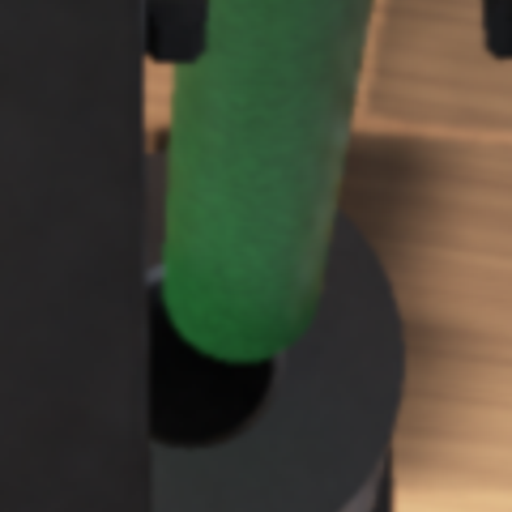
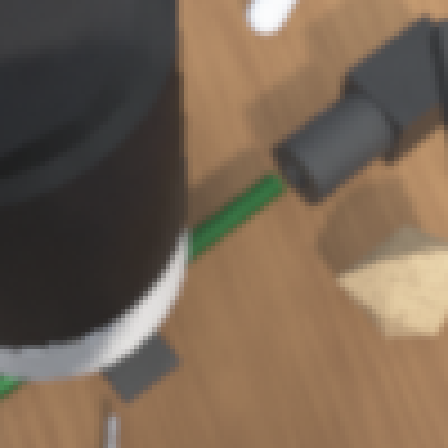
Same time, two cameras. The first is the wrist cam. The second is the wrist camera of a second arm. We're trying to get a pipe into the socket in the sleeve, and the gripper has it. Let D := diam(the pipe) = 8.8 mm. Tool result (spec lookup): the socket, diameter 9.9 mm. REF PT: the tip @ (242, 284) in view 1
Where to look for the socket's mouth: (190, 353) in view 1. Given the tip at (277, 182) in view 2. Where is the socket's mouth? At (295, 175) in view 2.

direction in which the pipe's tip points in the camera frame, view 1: [-0.04, 0.47, 0.88]
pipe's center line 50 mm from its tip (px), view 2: (157, 270)
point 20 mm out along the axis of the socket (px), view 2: (249, 210)
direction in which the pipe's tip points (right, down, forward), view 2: [0.79, -0.55, 0.29]
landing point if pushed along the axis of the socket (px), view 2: (289, 172)
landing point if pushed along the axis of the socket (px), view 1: (239, 313)

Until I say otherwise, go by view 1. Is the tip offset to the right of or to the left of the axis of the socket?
right

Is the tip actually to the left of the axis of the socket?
no

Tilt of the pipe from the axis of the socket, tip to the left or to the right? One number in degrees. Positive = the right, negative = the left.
0

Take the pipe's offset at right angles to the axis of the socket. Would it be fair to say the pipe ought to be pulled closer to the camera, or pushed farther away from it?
pulled

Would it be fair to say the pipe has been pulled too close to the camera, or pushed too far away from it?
pushed
